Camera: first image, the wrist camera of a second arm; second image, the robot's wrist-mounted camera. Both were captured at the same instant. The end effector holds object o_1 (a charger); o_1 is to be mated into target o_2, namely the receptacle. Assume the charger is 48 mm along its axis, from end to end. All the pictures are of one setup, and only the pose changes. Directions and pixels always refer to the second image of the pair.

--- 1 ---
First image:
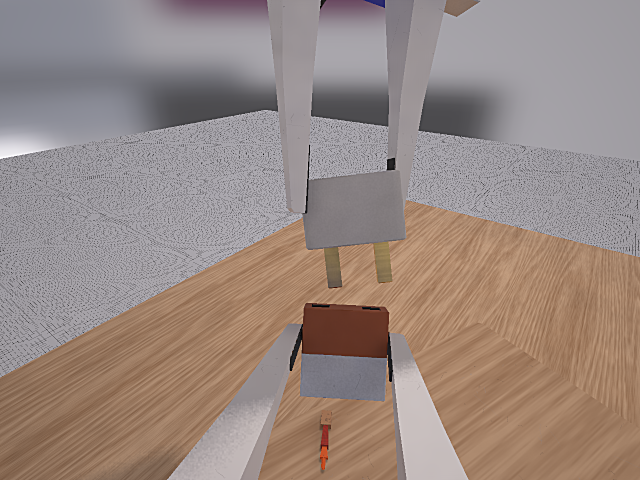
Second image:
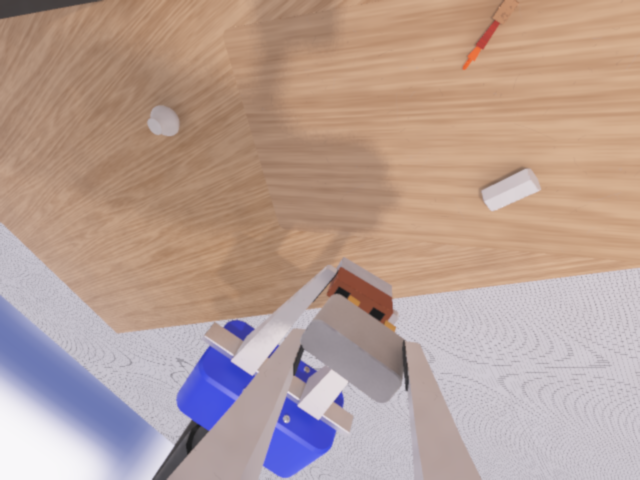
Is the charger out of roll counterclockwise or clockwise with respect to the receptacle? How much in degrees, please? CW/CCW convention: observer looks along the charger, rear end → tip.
0.0°

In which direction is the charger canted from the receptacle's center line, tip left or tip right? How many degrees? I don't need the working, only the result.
9.3° right

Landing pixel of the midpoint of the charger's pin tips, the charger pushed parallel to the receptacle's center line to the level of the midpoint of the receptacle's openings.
x=371, y=305

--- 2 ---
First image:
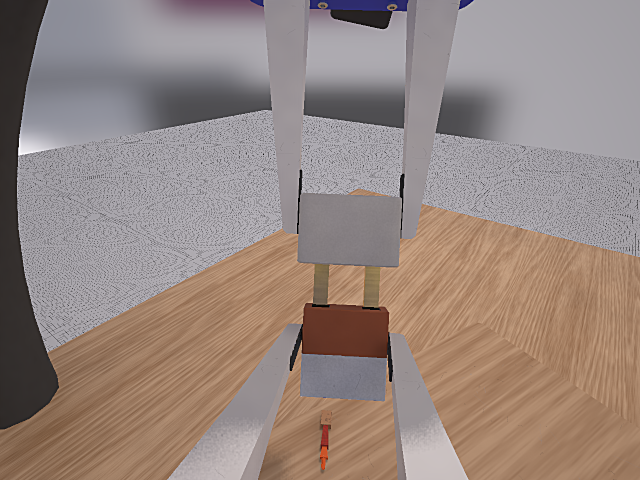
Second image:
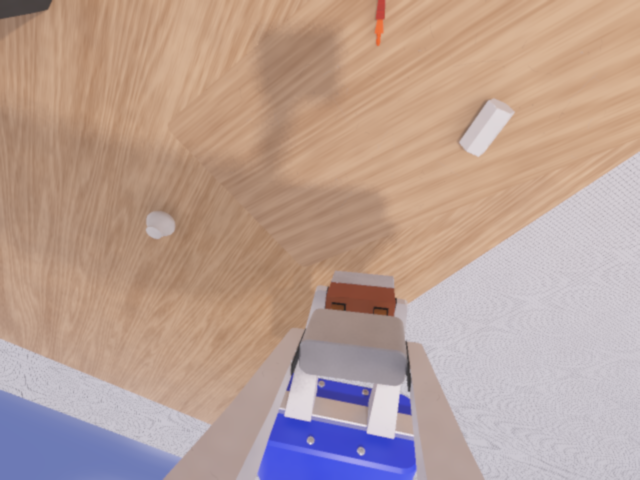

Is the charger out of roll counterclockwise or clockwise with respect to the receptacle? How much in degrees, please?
0.0°

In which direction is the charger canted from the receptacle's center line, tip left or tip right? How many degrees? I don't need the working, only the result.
0.0°

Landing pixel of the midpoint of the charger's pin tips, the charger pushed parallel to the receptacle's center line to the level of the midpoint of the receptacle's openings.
x=358, y=309
